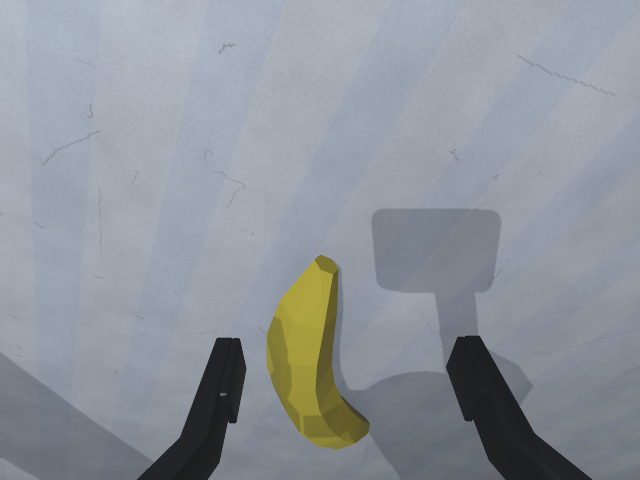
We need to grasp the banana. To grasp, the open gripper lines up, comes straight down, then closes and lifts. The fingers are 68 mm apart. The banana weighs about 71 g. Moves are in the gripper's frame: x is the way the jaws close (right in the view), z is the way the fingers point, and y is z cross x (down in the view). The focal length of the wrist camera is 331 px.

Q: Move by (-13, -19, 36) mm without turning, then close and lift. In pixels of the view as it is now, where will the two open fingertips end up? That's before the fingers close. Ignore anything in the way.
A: (219, 241) and (397, 240)

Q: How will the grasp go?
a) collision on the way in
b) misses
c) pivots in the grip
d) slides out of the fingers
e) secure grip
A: b
